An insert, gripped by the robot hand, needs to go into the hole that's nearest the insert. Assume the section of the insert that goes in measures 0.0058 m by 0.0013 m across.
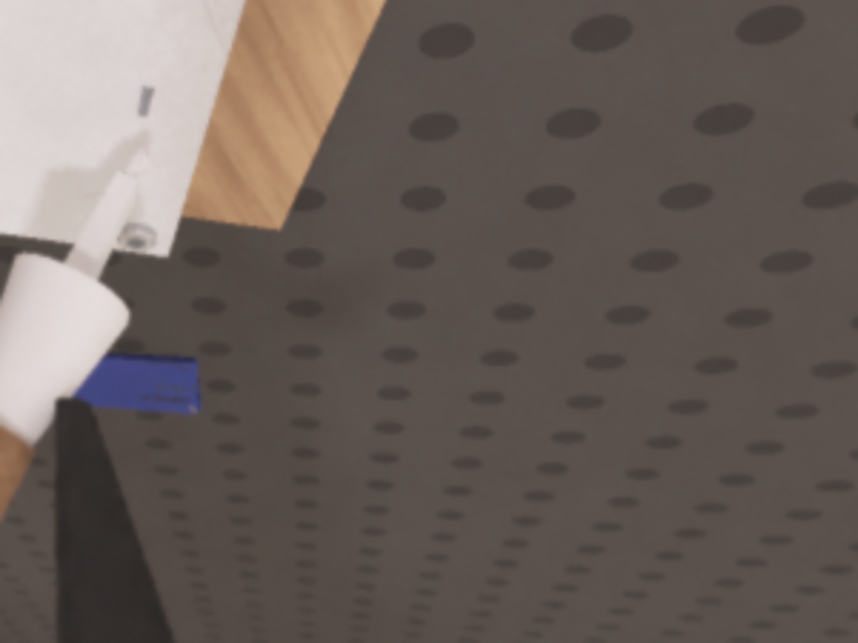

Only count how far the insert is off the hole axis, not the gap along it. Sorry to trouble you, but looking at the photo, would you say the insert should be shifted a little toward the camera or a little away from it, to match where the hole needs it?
toward
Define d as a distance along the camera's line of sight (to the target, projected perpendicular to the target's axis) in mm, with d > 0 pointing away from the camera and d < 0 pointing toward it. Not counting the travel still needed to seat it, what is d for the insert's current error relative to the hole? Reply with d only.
4.1
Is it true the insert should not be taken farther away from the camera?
Yes
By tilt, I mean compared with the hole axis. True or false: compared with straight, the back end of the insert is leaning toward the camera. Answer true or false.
false
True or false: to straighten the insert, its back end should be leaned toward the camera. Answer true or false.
true
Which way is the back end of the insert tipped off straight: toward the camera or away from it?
The back end is tipped away from the camera.
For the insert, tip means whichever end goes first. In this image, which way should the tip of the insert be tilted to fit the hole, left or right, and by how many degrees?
Left, 20 degrees
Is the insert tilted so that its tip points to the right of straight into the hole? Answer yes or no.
yes
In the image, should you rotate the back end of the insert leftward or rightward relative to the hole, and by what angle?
Rightward, 20°
